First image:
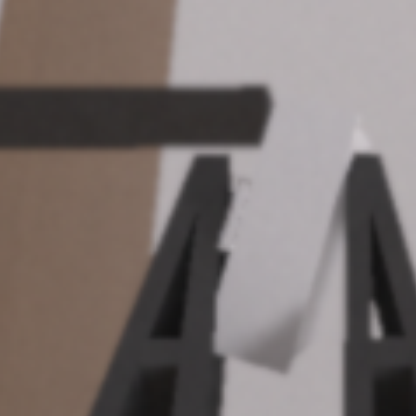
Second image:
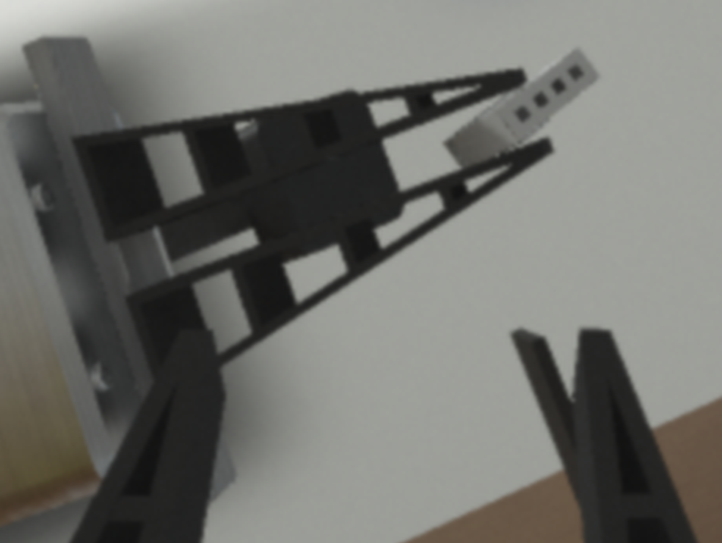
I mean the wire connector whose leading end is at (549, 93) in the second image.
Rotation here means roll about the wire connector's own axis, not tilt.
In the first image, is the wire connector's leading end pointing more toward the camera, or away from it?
away
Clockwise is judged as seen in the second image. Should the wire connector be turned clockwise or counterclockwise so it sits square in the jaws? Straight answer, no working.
clockwise
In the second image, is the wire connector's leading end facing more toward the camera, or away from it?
toward
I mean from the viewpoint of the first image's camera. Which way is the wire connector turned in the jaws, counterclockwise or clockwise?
clockwise
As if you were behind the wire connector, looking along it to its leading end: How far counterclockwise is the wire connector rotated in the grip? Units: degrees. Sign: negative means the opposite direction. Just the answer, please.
-16
